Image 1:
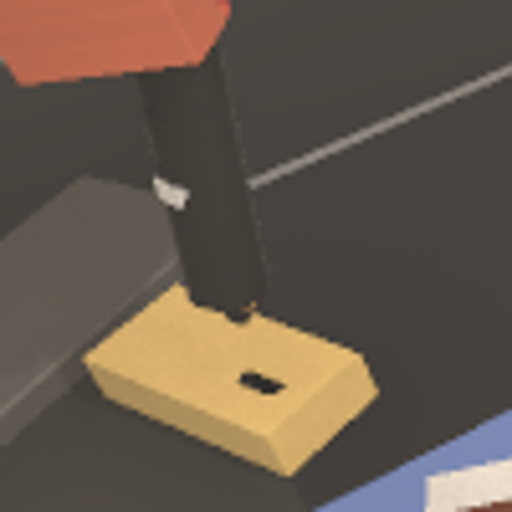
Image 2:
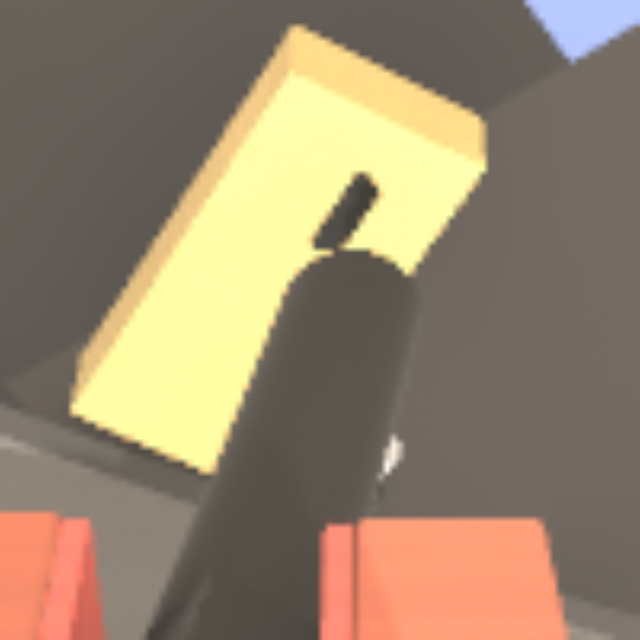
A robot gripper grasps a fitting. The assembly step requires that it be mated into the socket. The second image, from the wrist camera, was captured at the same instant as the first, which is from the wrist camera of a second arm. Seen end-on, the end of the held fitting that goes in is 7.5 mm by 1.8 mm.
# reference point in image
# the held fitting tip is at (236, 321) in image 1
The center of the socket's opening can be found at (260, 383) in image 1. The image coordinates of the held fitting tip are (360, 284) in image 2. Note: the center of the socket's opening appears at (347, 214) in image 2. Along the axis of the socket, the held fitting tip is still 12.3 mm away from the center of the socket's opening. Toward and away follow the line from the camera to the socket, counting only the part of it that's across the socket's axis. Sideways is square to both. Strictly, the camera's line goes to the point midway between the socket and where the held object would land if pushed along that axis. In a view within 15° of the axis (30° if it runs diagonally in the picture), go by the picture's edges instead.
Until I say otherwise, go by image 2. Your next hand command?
Tilt the fitting's back end 8 degrees to the right and 10 degrees further from the camera, pivoting on its leading end. Move the fitting 1.1 mm to the left and 2.1 mm further from the camera. Then slide it straight in.
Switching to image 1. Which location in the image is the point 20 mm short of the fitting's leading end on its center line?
(206, 190)
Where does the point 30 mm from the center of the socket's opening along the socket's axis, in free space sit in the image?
(167, 214)
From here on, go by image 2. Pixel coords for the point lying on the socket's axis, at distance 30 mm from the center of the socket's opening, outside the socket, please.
(342, 462)
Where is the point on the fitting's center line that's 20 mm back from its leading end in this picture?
(316, 418)
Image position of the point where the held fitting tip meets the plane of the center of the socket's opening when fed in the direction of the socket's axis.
(361, 193)
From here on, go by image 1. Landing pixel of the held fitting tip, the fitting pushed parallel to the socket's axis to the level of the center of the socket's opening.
(272, 387)
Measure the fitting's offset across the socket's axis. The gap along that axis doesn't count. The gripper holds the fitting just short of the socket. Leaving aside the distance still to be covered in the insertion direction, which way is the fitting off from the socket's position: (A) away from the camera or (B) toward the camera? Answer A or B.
B
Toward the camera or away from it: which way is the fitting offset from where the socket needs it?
Toward
